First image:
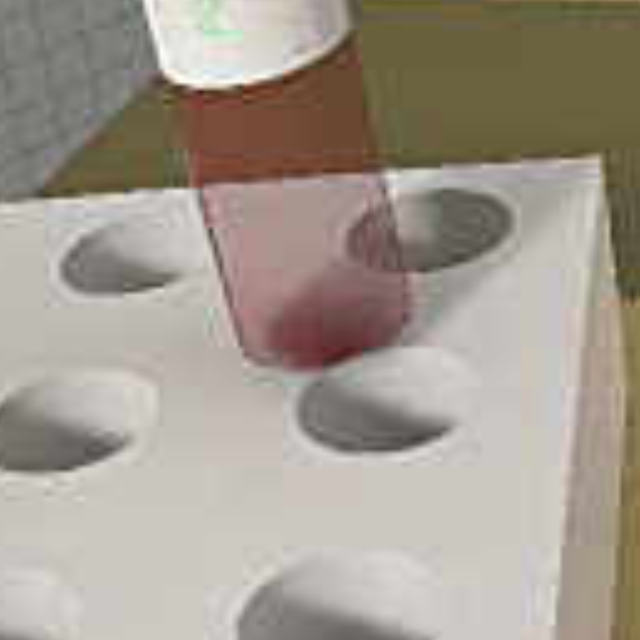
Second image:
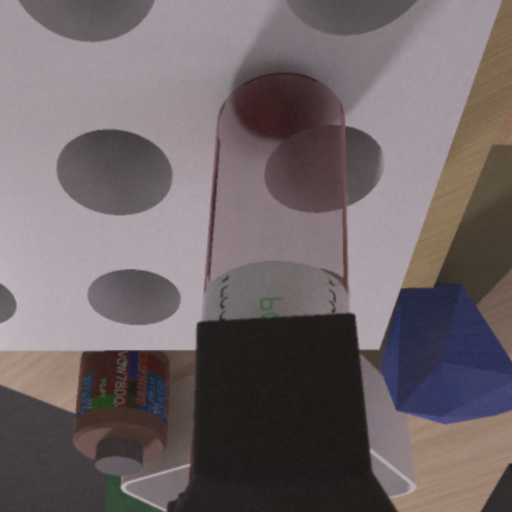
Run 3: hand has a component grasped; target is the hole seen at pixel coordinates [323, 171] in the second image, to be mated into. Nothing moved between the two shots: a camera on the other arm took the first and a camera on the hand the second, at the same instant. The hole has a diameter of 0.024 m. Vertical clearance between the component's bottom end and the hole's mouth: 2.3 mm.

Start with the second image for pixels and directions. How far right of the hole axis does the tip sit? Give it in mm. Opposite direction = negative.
-7.6
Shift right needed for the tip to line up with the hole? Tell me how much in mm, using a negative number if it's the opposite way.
7.6
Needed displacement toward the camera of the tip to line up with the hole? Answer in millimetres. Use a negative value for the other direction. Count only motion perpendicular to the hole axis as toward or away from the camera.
-16.1
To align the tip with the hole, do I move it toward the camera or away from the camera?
Away
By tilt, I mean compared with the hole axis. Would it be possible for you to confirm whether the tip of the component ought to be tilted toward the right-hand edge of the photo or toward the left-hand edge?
It ought to be tilted toward the left-hand edge.
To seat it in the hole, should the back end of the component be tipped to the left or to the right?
right
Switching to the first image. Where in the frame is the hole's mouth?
(389, 398)
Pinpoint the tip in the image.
(326, 325)
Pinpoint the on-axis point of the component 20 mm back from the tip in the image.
(292, 192)
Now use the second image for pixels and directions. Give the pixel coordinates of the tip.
(280, 122)
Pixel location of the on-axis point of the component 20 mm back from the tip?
(277, 205)
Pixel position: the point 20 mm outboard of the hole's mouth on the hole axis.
(330, 249)
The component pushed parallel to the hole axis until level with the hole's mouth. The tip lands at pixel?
(279, 113)
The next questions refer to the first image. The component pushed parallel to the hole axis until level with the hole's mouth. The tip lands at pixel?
(329, 340)
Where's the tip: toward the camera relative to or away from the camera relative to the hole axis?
Away
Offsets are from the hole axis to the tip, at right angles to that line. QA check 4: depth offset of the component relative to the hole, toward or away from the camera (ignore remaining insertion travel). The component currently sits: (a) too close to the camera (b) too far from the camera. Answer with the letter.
b
